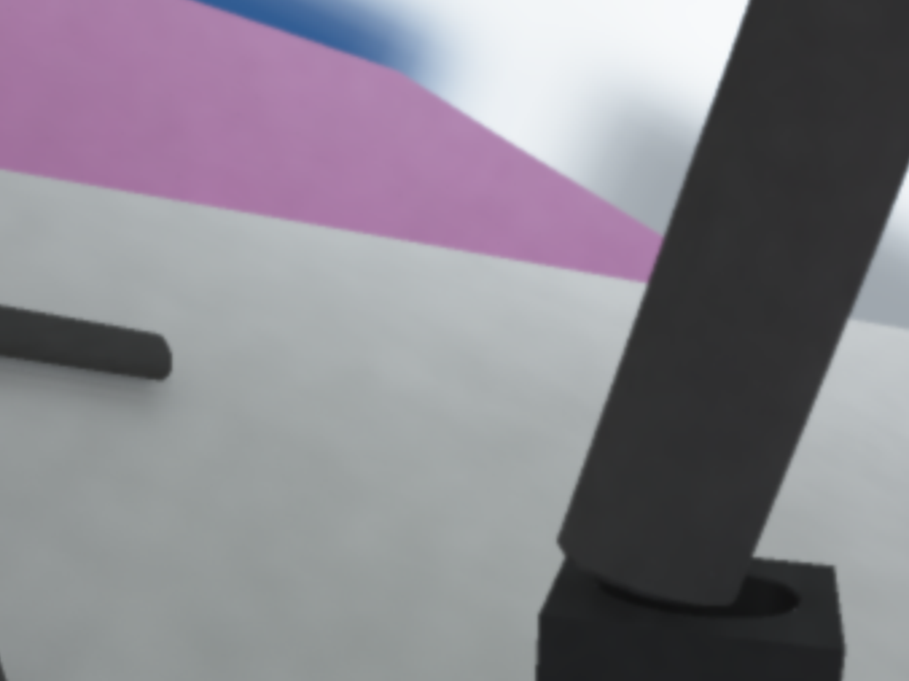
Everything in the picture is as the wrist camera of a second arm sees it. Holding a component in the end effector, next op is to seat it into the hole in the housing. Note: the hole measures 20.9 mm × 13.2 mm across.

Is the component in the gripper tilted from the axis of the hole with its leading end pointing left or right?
left
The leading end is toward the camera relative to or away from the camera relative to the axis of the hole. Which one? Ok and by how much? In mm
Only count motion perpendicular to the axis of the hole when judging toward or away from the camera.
toward, 3.9 mm
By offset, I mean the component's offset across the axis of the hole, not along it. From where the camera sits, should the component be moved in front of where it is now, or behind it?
behind
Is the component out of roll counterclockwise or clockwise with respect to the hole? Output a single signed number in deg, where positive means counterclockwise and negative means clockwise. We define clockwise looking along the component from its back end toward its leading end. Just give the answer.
8
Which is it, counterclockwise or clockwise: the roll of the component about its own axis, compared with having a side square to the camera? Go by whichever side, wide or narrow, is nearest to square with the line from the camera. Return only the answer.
counterclockwise
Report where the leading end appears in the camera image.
[643, 576]
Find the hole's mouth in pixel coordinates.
[696, 588]
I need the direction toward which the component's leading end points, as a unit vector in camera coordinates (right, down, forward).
[-0.32, 0.91, 0.27]
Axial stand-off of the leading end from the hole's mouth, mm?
2.4 mm
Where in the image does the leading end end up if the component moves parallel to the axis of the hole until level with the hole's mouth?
[641, 598]
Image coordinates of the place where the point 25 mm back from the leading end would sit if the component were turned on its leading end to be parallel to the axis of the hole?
[661, 330]
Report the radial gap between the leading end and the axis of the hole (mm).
6.7 mm
